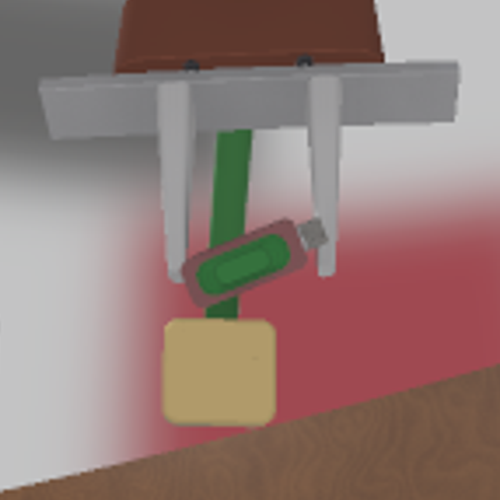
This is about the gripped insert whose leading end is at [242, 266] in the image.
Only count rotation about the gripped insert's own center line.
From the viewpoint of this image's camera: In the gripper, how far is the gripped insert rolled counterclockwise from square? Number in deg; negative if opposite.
20

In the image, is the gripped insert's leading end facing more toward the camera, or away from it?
Toward
